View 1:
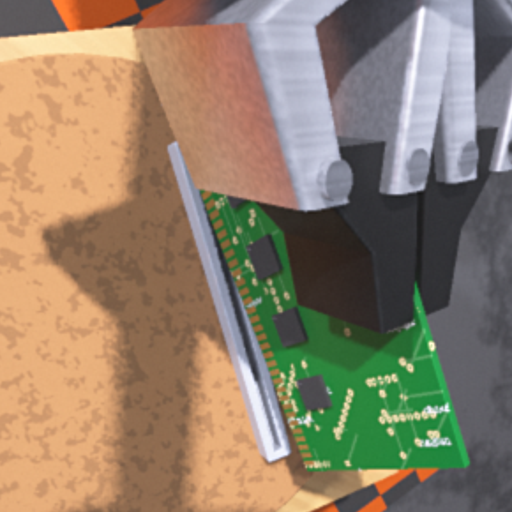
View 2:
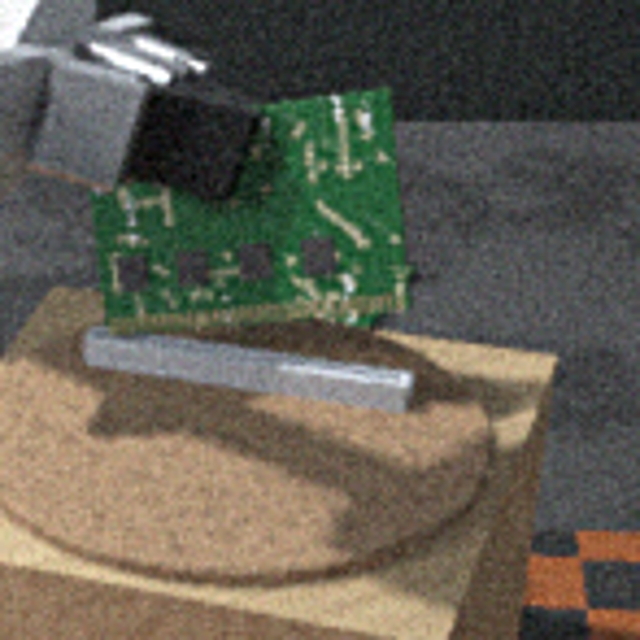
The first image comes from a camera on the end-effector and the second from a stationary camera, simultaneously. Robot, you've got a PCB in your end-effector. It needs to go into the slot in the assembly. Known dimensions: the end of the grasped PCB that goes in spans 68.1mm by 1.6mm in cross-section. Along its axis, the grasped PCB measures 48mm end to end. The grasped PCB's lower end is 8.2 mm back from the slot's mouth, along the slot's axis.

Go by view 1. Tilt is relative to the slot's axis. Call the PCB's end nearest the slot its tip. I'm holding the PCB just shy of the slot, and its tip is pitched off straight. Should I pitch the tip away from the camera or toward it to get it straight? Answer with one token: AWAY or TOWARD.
AWAY
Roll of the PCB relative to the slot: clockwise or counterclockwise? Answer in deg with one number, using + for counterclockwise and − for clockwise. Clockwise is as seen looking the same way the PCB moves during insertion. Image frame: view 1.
0.0
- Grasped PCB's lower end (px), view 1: [255, 329]
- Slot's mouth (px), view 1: [241, 318]
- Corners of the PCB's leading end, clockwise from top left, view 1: [192, 174], [199, 173], [310, 463], [305, 466]
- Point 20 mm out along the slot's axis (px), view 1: [272, 329]
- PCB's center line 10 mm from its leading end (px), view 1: [280, 320]
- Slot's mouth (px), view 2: [245, 354]
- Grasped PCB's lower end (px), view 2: [254, 323]
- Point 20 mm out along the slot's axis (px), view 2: [249, 276]
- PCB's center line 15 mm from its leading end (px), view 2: [246, 257]
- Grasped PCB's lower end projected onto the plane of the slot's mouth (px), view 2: [252, 355]
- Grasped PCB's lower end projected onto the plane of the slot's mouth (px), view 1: [243, 325]
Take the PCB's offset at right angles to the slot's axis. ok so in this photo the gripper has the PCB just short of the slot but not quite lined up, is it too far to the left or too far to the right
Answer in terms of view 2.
too far to the right
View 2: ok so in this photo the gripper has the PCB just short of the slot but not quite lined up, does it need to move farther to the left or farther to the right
farther to the left
